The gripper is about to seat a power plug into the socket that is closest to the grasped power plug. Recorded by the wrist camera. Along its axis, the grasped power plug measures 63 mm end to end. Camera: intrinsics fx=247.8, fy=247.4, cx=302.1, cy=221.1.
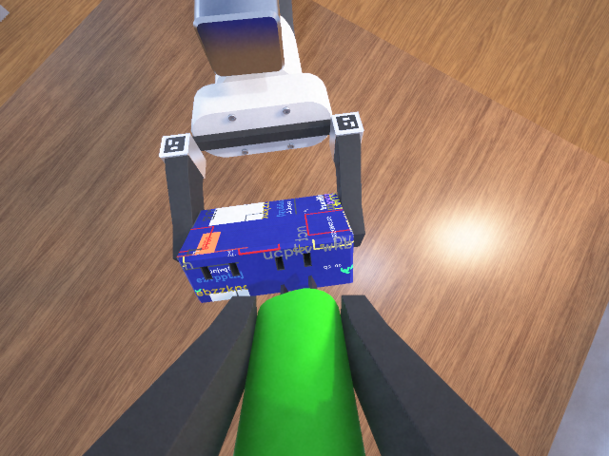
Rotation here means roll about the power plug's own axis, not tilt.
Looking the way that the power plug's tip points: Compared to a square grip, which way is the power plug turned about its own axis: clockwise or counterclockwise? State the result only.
Counterclockwise
